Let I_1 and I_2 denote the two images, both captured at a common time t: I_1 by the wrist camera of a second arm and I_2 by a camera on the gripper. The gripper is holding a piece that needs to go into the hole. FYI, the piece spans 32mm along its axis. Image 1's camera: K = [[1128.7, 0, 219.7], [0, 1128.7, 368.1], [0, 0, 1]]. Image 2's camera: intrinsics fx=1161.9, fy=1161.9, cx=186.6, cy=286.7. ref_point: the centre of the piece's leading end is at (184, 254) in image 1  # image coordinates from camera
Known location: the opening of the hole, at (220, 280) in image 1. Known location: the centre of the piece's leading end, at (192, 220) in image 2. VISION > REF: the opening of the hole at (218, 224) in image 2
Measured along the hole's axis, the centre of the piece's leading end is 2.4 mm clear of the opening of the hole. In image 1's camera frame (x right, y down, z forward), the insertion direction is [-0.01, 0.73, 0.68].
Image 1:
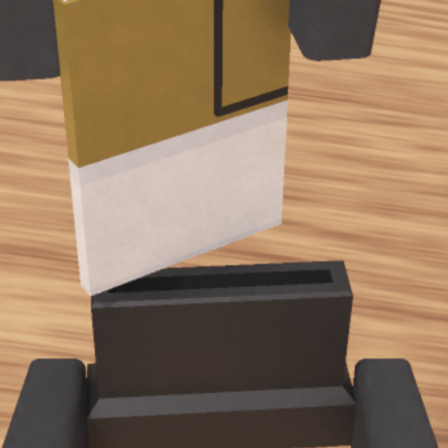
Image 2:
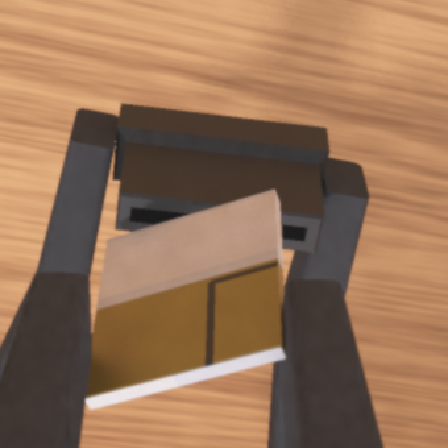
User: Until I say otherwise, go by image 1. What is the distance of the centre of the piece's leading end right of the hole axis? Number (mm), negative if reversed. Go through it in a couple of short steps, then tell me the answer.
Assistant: Leading end at (184, 254), hole at (220, 280)
Gap along the axis ≈ 2.4 mm
Pushed straight in, it lands at (184, 272)
Its miss has a component of 35.9 px left
Scale that way ≈ 9.16 px/mm
Offset = 35.9 / 9.16 = 3.9 mm
Answer: -3.9

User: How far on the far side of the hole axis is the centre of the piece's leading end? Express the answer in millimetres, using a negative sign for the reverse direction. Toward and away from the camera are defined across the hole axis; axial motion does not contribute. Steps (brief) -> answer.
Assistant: Image 1: leading end at (184, 254), hole at (220, 280)
Image 2: leading end at (192, 220), hole at (218, 224)
Let g be the gap along the axis, d the offset away from image 1's camera, and s the offset to the right in image 1
s ≈ -3.9 mm
In image 1 it looks 2.8 mm out along the axis: 0.78 g + 0.62 d + 0.01 s = 2.8
In image 2 it looks -0.5 mm out along the axis: 0.56 g - 0.81 d + 0.16 s = -0.5
Solving: g = 2.4 mm, d = 1.5 mm
Answer: 1.5

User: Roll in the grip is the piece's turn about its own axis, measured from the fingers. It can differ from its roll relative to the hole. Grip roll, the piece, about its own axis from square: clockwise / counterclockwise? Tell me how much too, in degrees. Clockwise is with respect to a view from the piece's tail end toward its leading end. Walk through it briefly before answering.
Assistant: Across its leading end, its midline runs from (85, 292) to (275, 220)
Square in the fingers, that would run from (73, 266) to (292, 243)
So it's rolled about 22° counterclockwise
Answer: 22° counterclockwise

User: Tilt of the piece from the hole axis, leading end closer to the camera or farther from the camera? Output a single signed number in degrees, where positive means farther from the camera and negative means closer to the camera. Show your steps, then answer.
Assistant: Leading end at (184, 254)
20 mm back along its center line: (181, 88)
If it were straight, that would be at (181, 88)
The difference has a component of 0.2 px closer to the camera
At about 5.16 px/mm, that's 0.2 / 5.16 = 0.0 mm
Its tail end leans asin(0.0 / 20) = 0° that way
Answer: 0

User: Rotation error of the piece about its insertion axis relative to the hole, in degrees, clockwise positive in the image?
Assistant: -28

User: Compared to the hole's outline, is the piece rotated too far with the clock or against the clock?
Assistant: against

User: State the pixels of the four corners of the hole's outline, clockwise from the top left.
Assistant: (108, 279), (329, 269), (333, 282), (108, 293)

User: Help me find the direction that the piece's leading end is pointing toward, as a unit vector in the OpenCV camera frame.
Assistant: [-0.01, 0.73, 0.68]

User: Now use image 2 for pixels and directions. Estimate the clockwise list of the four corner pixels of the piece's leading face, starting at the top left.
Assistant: (107, 238), (274, 188), (279, 200), (113, 250)

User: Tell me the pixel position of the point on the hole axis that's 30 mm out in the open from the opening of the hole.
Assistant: (215, 369)

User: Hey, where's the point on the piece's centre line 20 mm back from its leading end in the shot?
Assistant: (186, 312)

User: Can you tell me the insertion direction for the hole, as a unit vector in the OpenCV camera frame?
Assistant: [0.03, -0.60, 0.80]

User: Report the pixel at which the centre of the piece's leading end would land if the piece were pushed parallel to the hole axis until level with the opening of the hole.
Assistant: (192, 210)

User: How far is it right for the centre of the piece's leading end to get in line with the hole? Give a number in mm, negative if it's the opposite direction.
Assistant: 3.6
